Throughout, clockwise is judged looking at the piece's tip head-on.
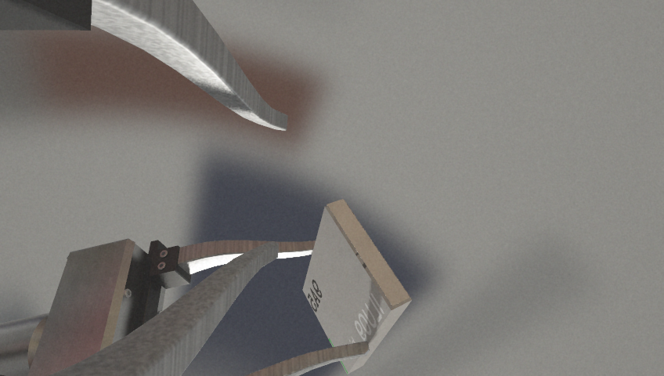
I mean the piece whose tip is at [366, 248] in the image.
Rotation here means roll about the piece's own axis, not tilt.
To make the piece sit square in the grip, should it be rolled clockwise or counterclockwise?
Clockwise
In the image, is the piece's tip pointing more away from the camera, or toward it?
Toward
